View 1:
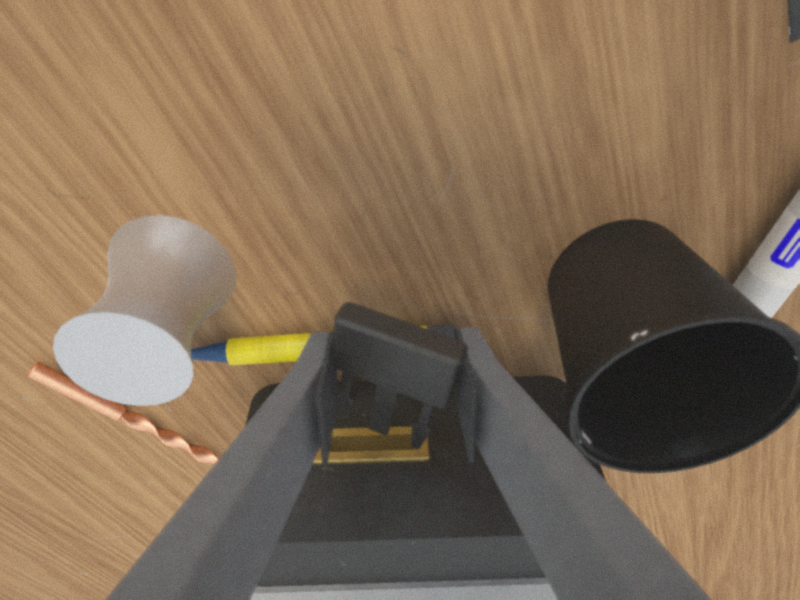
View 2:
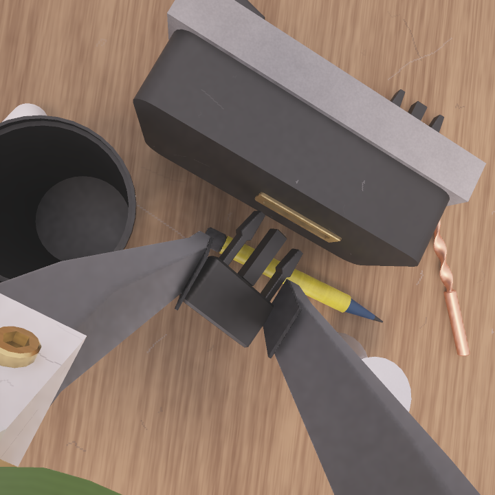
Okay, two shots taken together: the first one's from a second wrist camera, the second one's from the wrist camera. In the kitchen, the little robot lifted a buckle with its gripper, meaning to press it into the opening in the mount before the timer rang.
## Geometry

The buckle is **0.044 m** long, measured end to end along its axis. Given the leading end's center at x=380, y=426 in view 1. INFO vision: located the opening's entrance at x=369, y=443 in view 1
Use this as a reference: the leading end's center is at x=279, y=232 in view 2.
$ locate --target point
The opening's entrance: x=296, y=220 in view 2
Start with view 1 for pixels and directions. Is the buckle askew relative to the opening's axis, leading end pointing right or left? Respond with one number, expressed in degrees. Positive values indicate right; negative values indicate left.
-8
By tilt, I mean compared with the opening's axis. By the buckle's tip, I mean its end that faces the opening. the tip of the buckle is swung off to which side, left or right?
left
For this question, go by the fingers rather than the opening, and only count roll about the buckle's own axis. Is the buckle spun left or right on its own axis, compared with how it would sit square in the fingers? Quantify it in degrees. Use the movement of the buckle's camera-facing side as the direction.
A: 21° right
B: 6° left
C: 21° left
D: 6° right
C
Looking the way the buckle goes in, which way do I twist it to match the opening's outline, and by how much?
Counterclockwise, 20°
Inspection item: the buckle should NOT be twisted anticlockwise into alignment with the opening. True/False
False
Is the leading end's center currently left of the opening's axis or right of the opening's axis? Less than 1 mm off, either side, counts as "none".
Right
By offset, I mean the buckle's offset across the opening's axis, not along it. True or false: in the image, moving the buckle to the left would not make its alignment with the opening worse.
True
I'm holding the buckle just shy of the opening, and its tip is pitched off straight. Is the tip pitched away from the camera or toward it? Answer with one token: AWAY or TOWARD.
AWAY
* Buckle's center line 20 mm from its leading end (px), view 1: x=389, y=387
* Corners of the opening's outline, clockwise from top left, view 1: x=322, y=436, x=417, y=433, x=418, y=449, x=320, y=452
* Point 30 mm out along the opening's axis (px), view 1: x=364, y=377
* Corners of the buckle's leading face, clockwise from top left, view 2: x=253, y=210, x=260, y=210, x=303, y=254, x=295, y=252
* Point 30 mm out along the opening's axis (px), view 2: x=261, y=286
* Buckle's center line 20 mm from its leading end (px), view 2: x=250, y=273
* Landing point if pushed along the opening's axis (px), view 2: x=288, y=215
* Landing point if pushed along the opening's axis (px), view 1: x=381, y=442
